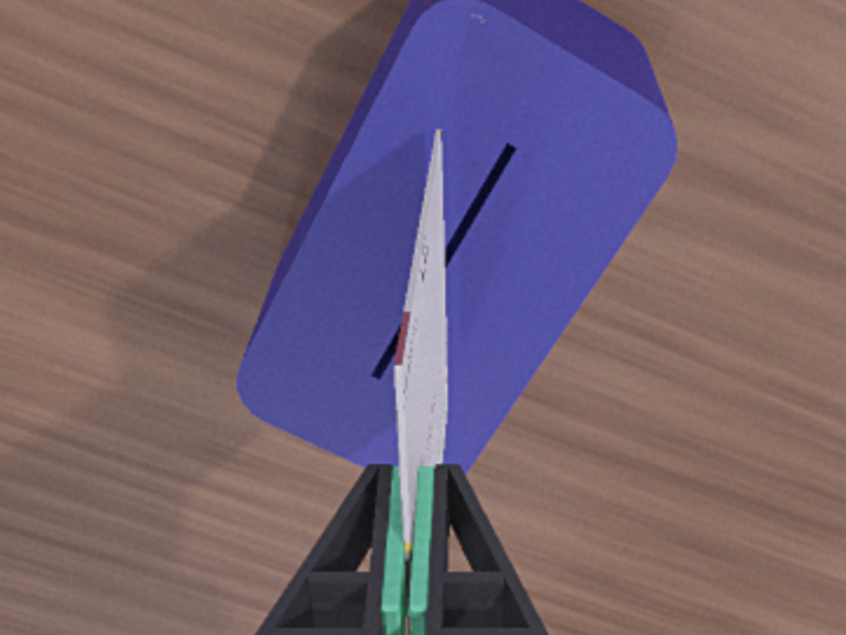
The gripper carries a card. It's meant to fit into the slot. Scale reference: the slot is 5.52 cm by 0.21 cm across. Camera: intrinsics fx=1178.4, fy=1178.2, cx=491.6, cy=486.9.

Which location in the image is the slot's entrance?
(439, 268)

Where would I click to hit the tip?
(442, 275)

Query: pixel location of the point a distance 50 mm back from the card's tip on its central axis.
(425, 411)

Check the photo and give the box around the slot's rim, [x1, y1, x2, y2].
[371, 143, 516, 379]

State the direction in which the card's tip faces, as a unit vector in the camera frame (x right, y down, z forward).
[0.02, -0.56, 0.83]

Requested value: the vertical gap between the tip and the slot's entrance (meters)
0.0068 m

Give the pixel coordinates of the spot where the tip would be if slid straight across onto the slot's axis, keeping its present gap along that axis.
(437, 284)

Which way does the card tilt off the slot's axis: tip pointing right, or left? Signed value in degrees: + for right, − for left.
1

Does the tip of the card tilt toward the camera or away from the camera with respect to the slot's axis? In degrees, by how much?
Away, 1°

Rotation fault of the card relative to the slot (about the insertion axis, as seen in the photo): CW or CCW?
CCW

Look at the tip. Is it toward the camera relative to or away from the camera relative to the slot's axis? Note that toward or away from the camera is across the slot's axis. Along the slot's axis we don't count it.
Toward

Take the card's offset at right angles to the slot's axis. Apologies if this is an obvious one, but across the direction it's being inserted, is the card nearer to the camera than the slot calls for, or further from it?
nearer

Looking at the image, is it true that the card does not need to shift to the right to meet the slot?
Yes

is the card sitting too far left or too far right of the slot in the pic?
too far right
